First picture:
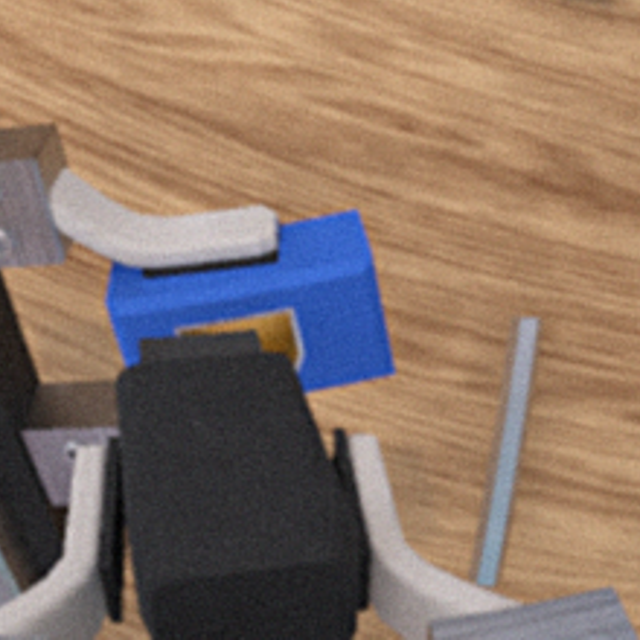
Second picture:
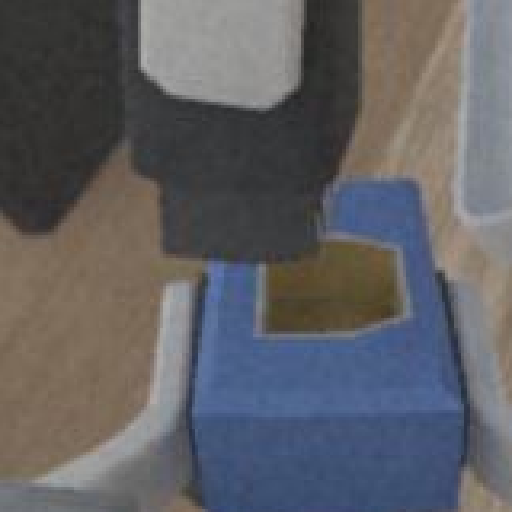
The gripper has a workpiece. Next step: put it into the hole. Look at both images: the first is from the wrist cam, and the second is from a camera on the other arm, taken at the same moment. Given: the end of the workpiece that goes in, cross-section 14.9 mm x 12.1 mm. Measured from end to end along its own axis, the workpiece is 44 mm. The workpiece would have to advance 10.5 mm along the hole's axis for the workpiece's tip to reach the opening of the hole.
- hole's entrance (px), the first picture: (243, 356)
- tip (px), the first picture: (199, 370)
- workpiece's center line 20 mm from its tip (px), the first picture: (220, 465)
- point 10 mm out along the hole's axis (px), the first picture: (246, 397)
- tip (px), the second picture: (257, 224)
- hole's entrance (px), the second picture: (332, 283)
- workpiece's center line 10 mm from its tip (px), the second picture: (252, 121)
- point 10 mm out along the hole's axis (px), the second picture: (329, 199)
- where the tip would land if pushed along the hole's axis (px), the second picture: (262, 314)
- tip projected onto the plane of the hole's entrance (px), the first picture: (199, 327)

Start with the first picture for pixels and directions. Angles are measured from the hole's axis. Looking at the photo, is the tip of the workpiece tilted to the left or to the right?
To the left.

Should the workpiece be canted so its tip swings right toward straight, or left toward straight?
Right

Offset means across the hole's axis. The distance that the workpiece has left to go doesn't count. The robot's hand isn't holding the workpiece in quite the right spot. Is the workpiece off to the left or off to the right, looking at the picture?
It's off to the left.

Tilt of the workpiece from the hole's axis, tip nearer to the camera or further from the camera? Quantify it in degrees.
1° further

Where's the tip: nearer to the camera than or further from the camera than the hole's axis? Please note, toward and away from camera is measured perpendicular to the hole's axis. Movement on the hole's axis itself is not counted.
nearer

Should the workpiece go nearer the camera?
No

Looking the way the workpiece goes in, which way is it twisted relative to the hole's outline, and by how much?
Clockwise, 10°

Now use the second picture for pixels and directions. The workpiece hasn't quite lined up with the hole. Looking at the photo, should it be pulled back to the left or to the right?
It should be pulled back to the right.

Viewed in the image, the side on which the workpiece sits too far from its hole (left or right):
Left
